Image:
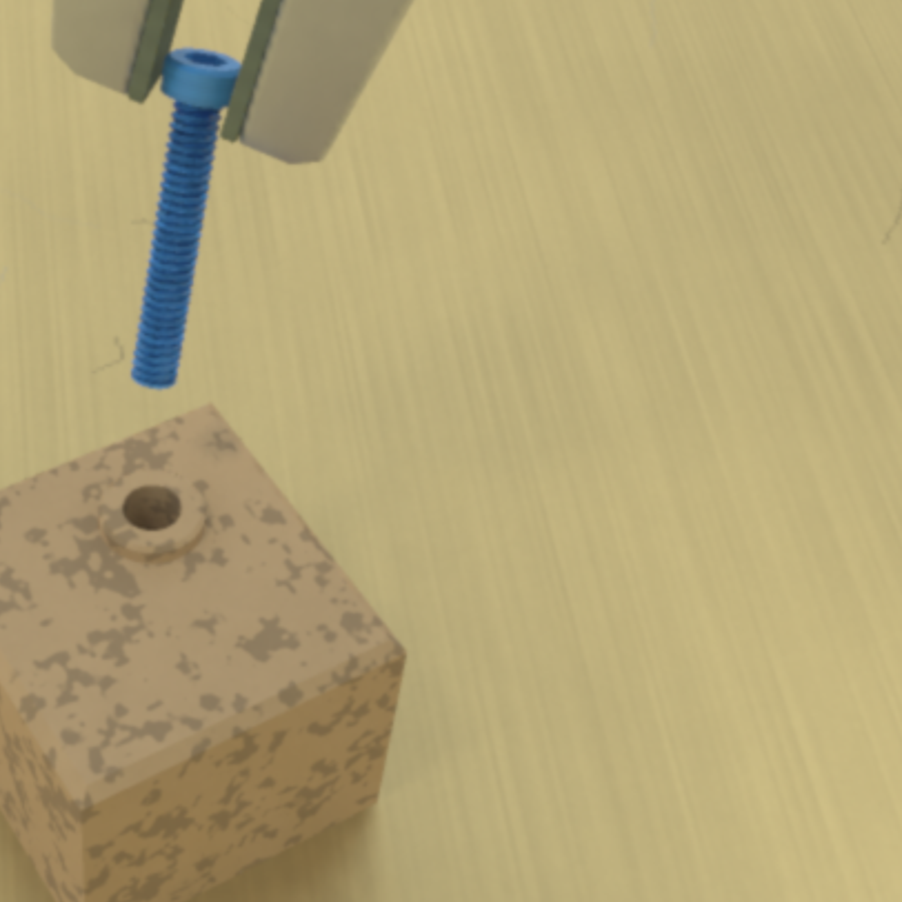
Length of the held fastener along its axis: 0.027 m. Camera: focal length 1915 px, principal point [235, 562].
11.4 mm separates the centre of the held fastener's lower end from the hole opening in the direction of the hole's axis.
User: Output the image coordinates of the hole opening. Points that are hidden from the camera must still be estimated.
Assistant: [152, 507]

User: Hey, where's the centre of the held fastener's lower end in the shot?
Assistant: [153, 379]

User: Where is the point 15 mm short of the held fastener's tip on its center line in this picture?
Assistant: [181, 208]

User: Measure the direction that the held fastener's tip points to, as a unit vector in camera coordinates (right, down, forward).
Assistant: [-0.17, 0.85, 0.49]

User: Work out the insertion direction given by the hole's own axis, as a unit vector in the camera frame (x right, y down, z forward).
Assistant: [-0.04, 0.61, 0.79]

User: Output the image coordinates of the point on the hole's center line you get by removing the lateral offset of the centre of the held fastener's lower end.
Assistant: [153, 418]

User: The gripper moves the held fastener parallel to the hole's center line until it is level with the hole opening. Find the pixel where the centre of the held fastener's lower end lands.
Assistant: [152, 469]

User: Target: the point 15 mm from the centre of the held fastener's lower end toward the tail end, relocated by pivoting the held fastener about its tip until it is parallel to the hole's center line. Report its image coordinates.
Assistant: [155, 245]

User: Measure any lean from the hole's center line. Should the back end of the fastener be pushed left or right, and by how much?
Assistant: Left, 8°

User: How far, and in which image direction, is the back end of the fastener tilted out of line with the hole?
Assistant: 8° to the right

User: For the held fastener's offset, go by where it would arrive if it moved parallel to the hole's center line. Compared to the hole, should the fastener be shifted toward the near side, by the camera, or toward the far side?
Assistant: Toward the near side, 4 mm.

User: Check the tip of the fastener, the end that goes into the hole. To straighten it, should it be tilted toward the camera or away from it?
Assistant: Away from it

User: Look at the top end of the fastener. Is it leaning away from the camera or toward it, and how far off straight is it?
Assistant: Away from the camera, 22 degrees

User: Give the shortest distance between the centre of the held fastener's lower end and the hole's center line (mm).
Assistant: 4 mm
